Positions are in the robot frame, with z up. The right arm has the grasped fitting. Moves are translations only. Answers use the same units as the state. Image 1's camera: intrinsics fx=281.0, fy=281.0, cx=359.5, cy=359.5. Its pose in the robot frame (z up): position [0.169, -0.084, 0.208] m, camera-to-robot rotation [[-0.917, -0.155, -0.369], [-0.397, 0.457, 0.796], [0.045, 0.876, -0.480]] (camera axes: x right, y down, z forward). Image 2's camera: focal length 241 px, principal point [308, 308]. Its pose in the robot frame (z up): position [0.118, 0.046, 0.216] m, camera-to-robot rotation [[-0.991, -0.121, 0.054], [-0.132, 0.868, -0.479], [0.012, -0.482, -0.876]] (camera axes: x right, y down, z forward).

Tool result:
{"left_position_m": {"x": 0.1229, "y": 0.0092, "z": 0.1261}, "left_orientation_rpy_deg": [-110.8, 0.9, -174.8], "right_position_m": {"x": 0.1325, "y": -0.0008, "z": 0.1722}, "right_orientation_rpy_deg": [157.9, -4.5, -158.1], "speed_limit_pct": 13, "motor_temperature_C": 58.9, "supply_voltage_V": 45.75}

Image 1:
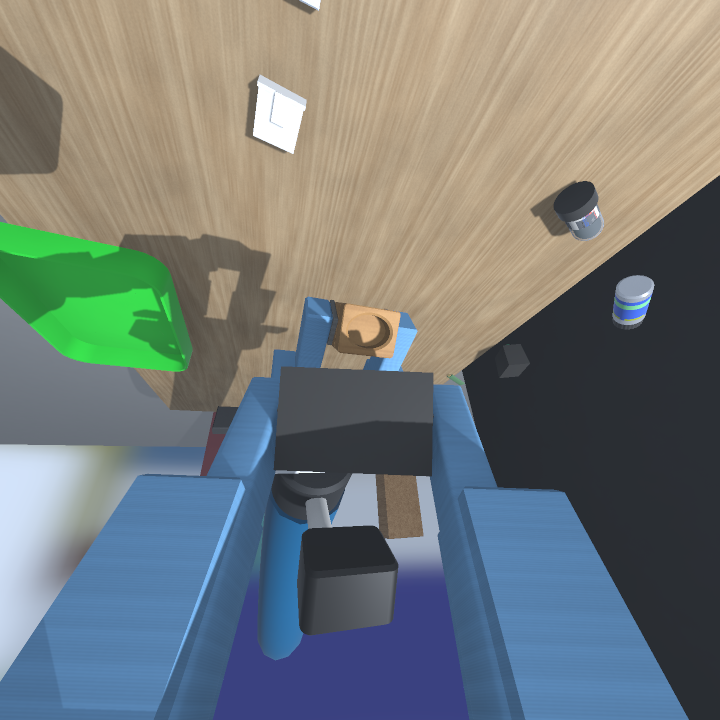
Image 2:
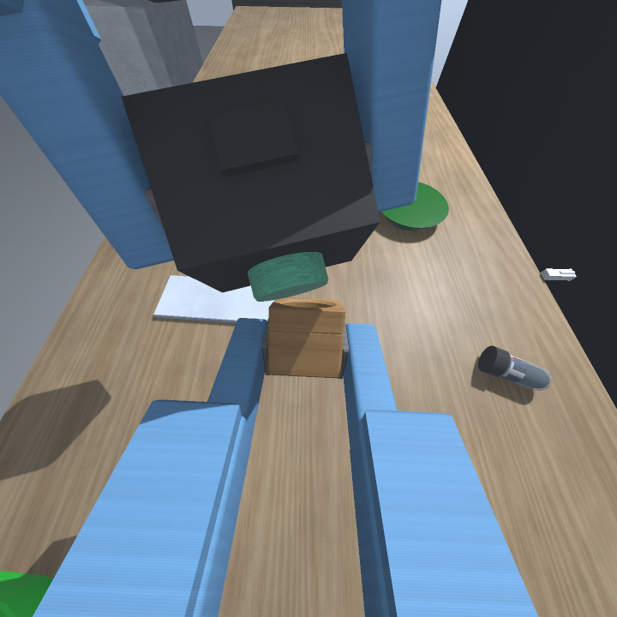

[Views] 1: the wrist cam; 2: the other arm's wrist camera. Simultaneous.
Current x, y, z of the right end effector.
{"x": 0.1325, "y": -0.0008, "z": 0.1722}
